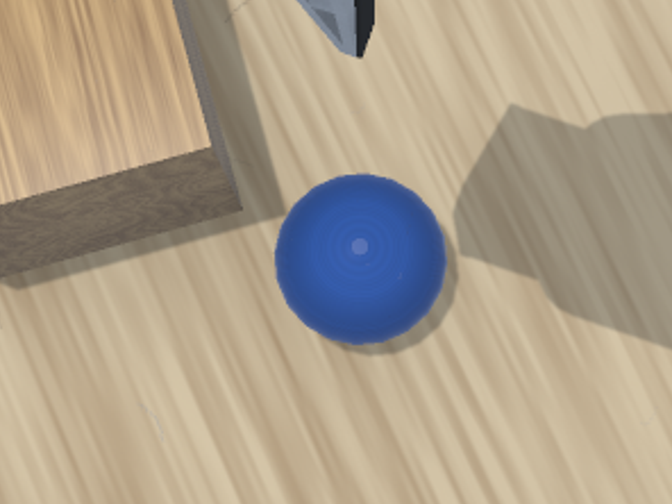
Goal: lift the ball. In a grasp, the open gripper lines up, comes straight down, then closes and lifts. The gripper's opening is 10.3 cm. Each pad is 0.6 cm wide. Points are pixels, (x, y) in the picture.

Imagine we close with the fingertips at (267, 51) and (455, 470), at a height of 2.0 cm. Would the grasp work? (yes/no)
yes
